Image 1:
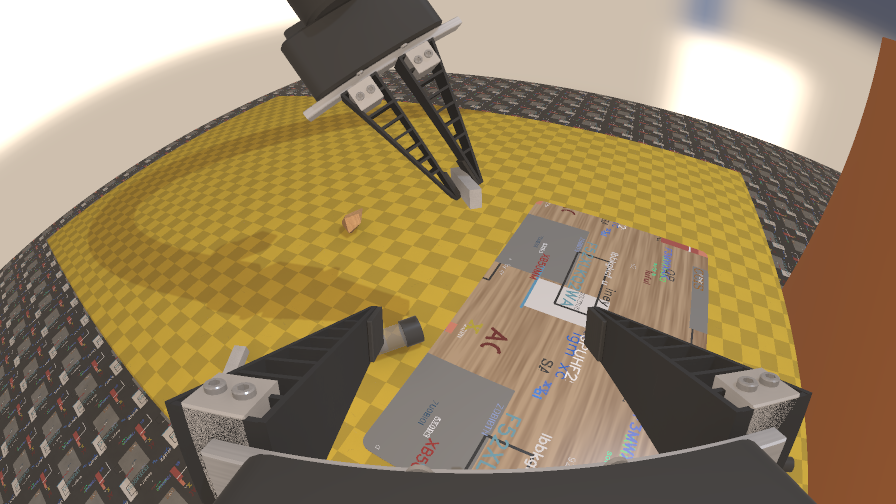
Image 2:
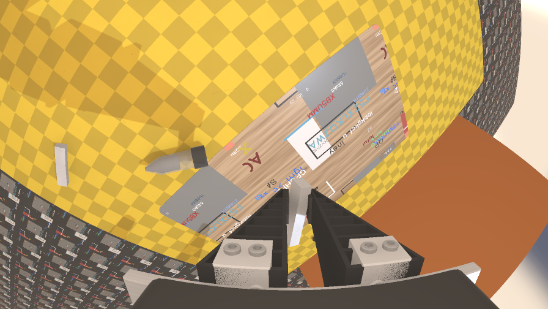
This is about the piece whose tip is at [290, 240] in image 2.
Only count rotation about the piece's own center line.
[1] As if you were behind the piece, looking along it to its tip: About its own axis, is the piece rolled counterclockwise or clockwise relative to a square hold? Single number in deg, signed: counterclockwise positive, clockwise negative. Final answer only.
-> 26

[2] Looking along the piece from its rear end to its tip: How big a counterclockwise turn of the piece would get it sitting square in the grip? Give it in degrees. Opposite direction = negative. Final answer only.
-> -26

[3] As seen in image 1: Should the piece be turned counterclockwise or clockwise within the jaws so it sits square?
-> Counterclockwise

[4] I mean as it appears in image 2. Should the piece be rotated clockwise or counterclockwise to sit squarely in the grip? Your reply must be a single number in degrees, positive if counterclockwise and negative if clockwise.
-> -26
